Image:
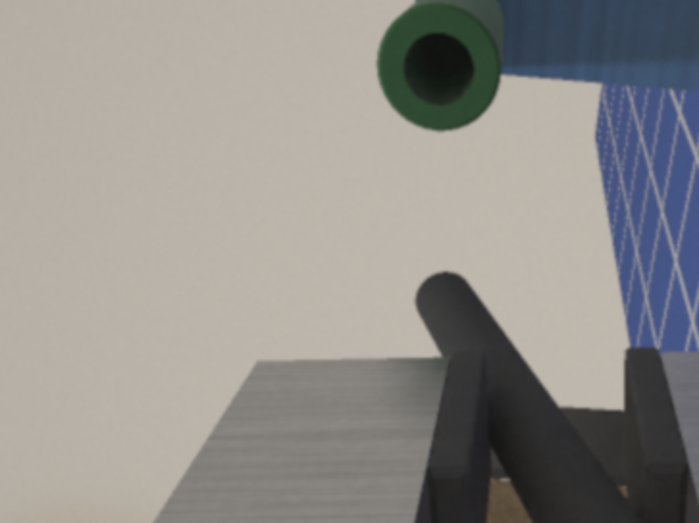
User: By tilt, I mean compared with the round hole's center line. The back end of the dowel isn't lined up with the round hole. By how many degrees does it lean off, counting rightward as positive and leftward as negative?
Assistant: +16°

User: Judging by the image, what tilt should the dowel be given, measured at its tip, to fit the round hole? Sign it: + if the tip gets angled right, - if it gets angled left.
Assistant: 16°

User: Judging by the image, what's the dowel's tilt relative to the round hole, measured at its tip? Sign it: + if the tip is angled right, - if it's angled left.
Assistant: -16°

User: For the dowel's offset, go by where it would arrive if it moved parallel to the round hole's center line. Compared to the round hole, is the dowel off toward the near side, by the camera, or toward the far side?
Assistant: Toward the far side, 20.9 mm.

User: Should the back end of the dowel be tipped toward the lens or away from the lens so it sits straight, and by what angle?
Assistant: Away from the lens, 5°

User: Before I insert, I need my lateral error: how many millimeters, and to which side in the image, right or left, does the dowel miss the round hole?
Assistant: 5.7 mm, right

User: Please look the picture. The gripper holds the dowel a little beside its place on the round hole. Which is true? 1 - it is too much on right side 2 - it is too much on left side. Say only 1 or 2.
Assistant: 1

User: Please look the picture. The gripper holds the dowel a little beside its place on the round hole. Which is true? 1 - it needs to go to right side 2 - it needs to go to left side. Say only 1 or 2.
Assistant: 2
